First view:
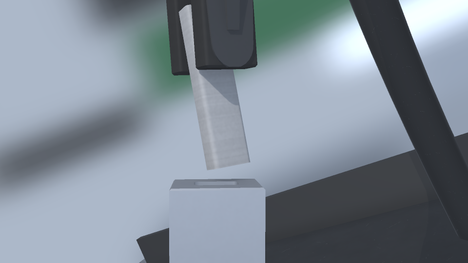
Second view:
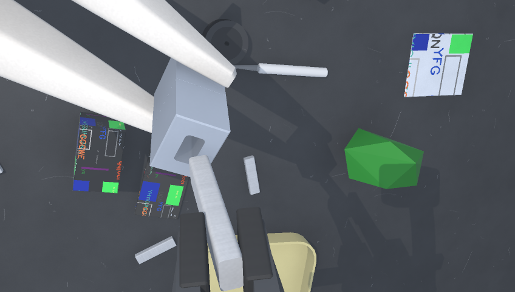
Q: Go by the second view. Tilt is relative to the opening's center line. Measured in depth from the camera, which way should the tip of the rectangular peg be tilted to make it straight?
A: Toward the camera

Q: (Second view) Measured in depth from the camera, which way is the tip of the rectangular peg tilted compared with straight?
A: Away from the camera

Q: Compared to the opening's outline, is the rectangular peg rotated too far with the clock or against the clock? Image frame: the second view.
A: against

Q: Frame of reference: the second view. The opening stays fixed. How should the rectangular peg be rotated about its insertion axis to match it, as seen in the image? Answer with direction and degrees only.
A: clockwise 27 degrees

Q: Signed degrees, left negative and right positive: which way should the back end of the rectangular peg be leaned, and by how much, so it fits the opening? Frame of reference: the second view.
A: -9°

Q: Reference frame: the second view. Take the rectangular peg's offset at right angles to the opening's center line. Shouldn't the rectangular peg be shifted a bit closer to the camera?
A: Yes

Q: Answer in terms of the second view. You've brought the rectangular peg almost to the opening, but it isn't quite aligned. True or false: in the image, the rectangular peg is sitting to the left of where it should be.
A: False
